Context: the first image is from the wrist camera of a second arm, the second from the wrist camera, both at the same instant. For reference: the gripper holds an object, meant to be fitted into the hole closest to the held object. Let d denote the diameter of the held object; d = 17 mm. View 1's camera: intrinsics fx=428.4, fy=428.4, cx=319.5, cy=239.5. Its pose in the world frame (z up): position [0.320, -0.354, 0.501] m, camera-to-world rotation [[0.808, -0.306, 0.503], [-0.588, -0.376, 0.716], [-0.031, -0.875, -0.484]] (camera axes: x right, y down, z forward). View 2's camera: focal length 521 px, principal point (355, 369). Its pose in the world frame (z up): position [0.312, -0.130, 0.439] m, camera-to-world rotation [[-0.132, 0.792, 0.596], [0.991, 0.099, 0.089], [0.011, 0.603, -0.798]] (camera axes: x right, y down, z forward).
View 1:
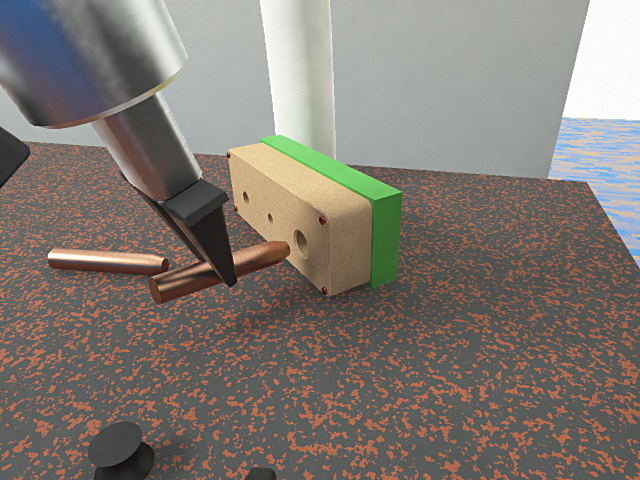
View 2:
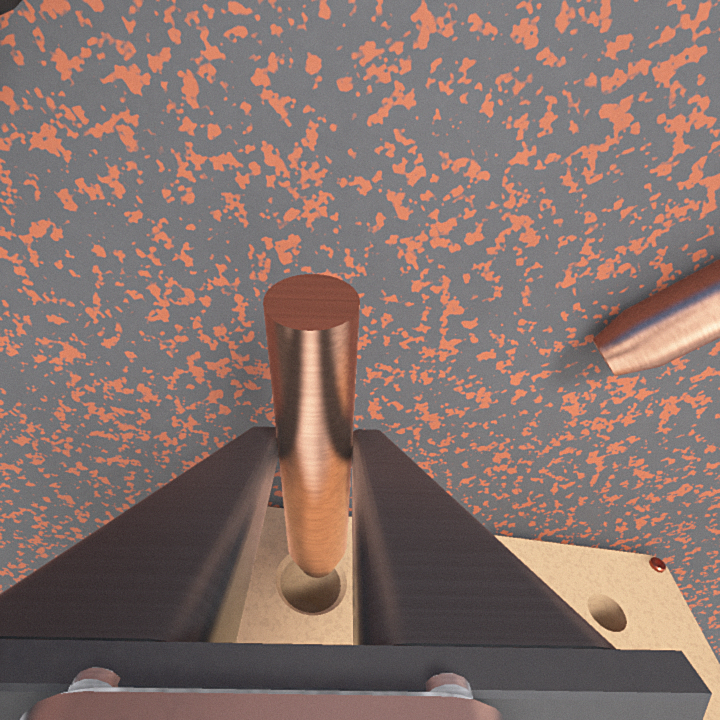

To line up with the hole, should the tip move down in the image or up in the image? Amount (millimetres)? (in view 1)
Down, 0.6 mm

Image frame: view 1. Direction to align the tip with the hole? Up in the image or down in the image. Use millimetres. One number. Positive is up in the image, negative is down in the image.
-0.6

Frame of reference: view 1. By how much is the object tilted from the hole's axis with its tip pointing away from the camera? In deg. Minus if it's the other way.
11.8

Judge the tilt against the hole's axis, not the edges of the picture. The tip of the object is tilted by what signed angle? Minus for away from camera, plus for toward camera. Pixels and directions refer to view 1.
-11.8°
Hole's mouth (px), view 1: (300, 244)
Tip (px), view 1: (285, 248)
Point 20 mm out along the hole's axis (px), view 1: (276, 252)
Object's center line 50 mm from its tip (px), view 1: (223, 268)
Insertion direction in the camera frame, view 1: [0.85, -0.27, 0.44]
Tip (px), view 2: (317, 559)
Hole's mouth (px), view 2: (311, 580)
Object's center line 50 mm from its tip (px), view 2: (315, 457)
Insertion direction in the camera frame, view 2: [-0.21, 0.78, 0.59]
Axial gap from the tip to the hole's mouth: 12.6 mm
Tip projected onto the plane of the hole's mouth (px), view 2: (311, 582)
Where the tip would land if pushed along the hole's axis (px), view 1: (300, 243)
